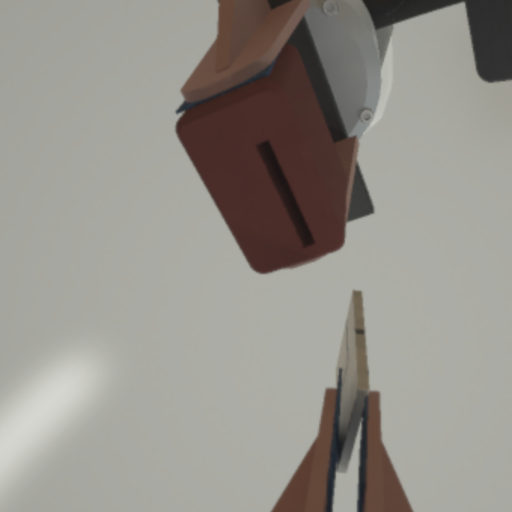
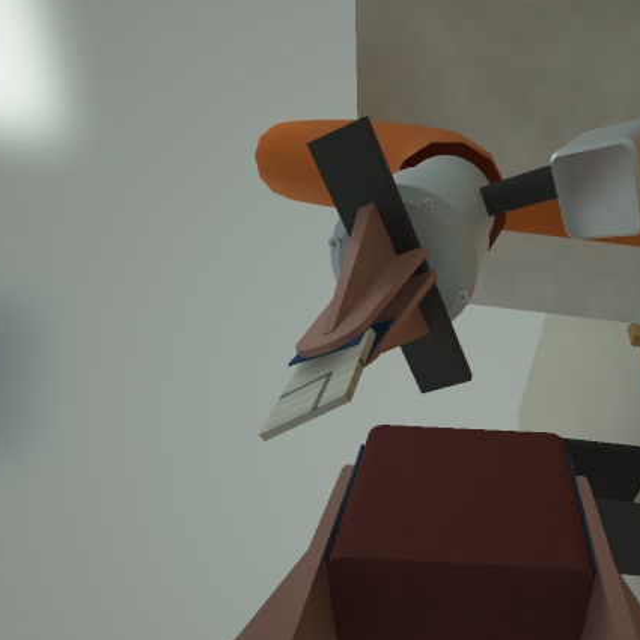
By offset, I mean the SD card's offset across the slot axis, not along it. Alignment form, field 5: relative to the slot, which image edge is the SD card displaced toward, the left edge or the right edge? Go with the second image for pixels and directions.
Left edge
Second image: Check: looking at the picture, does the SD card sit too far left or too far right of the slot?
Too far left
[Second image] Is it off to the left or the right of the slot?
left
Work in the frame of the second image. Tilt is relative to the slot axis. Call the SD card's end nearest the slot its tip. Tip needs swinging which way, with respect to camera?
Toward the camera.
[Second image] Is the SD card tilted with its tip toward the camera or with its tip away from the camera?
It's tilted 2° with its tip away from the camera.
